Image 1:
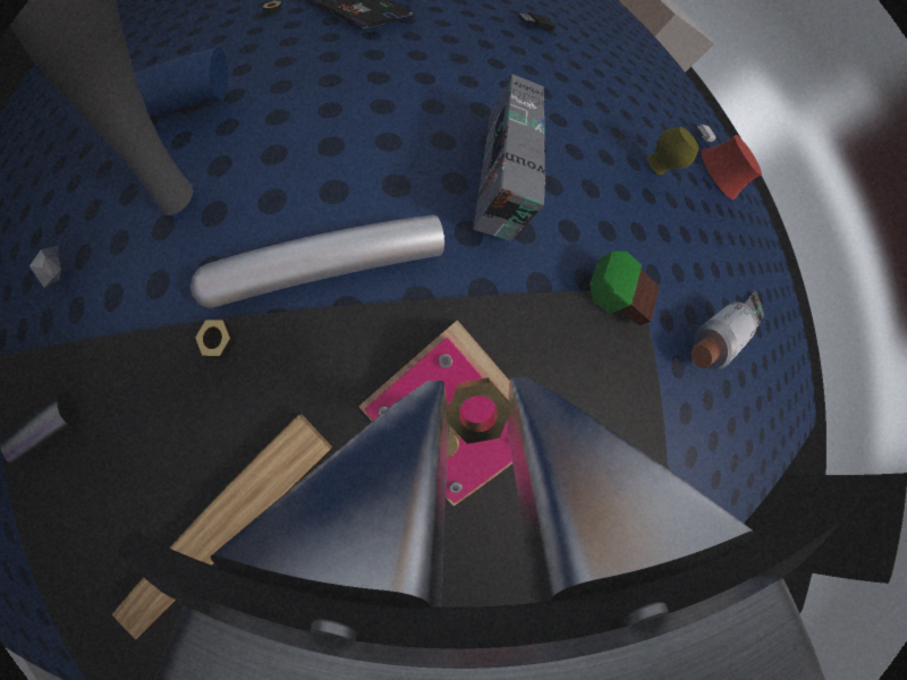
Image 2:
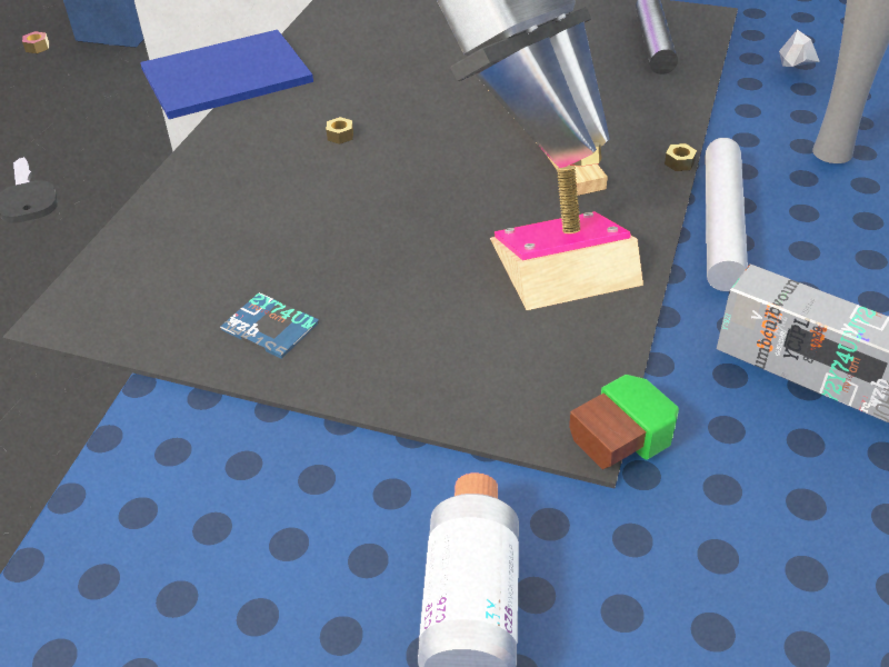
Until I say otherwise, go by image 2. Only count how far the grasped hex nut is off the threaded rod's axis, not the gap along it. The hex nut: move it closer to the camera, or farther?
Farther

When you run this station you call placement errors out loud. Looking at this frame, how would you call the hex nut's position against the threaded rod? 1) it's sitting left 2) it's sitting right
2
